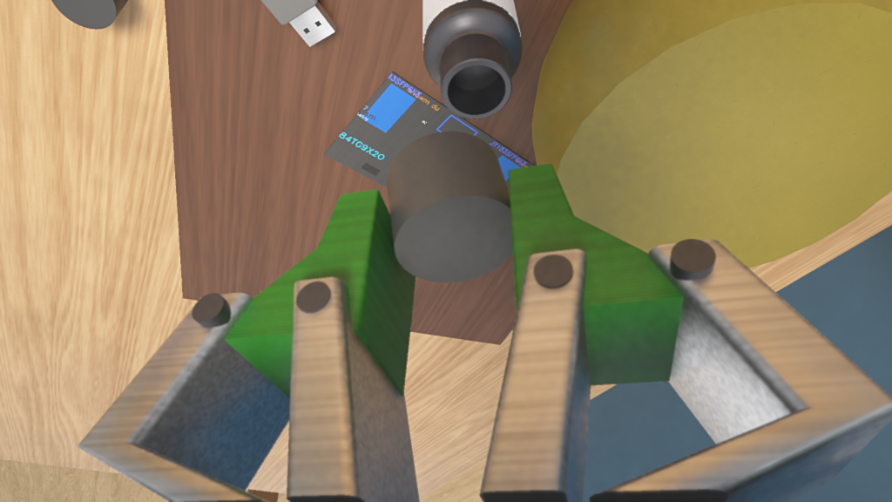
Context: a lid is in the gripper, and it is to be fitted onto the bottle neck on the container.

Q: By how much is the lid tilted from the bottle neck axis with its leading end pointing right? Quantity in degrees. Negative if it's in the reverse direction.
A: -7
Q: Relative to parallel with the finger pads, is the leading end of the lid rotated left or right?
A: left
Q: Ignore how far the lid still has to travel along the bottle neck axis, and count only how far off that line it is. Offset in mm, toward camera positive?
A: 1 mm
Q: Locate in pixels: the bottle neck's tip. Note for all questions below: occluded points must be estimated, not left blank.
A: (476, 91)
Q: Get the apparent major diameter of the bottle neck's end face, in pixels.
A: 72 px
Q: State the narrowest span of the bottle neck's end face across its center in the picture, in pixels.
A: 60 px
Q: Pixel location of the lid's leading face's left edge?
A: (387, 186)
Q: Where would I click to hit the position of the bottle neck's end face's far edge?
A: (477, 119)
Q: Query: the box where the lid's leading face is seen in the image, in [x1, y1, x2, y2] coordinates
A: [386, 130, 499, 217]
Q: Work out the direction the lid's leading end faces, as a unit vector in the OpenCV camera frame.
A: [-0.15, -0.74, 0.66]
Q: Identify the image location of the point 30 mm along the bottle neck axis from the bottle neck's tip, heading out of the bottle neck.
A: (487, 196)
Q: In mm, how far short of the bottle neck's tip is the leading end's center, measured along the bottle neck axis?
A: 25 mm
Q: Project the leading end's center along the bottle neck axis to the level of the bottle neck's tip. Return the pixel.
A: (440, 89)
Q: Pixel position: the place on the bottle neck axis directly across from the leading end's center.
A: (485, 178)
